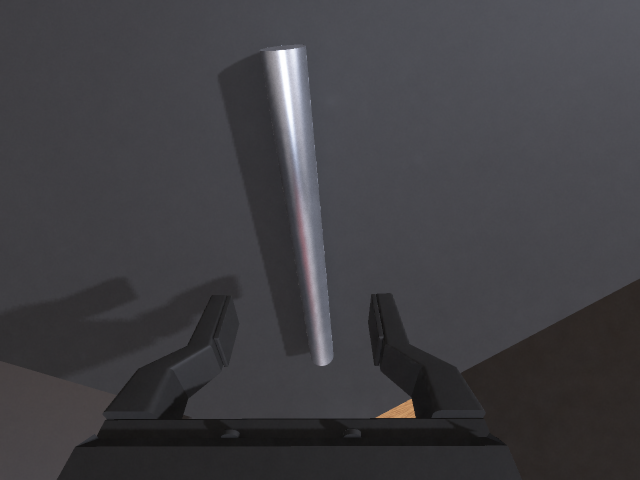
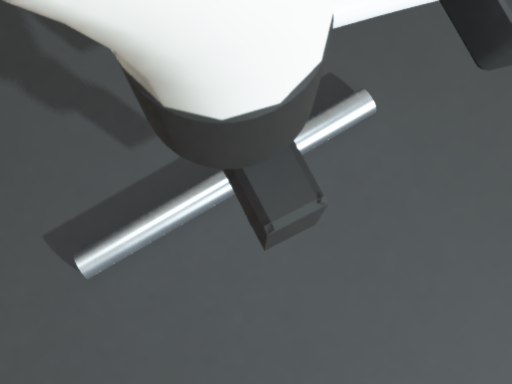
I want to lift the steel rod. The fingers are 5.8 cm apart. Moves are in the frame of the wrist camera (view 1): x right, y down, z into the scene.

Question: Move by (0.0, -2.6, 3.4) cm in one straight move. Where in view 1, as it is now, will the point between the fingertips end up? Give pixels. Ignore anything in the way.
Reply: (306, 247)

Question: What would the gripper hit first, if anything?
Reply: Nothing

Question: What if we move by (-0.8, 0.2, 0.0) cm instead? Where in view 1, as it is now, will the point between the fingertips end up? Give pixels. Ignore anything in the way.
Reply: (283, 314)

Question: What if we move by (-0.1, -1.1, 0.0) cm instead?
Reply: (301, 282)

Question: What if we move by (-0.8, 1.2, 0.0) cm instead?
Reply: (283, 337)

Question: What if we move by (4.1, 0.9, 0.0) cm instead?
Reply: (397, 329)

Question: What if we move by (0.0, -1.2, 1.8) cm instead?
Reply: (304, 276)

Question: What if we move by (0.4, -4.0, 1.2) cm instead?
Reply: (312, 219)

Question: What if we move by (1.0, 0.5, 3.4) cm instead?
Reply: (324, 304)
